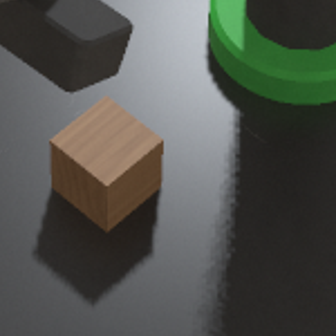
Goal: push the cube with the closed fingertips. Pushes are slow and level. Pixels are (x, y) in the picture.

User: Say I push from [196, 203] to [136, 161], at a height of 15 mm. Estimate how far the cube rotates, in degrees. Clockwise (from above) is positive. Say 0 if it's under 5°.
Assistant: -21

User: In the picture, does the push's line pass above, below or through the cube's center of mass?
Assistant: Above it
